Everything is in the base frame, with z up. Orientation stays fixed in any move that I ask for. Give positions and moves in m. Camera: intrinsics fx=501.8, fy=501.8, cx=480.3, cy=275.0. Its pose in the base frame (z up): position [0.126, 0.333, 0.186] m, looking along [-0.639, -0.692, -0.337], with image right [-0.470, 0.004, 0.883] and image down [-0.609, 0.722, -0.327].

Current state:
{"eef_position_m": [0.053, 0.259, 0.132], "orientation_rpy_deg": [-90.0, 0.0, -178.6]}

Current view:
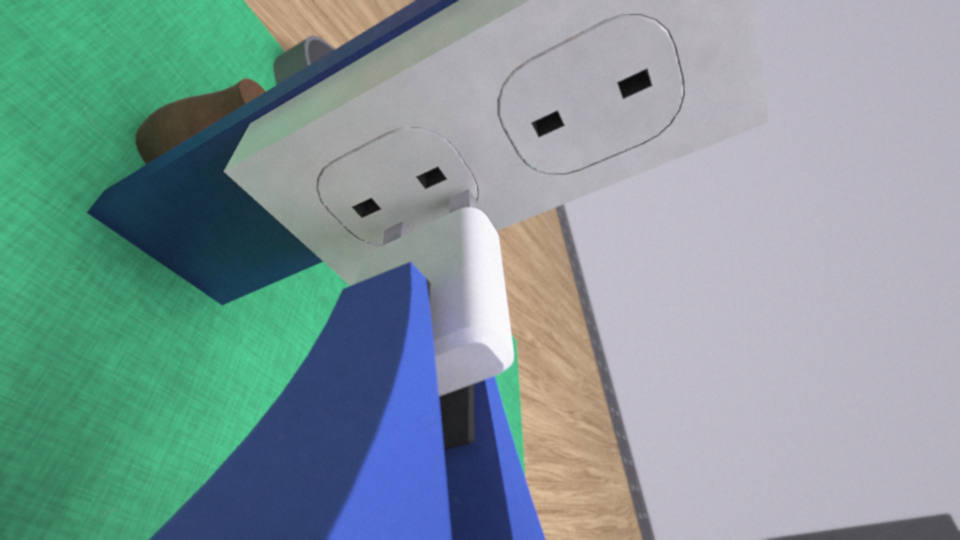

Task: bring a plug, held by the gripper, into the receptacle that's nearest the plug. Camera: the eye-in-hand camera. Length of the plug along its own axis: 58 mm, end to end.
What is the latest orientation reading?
[-90.0, 0.0, -178.6]
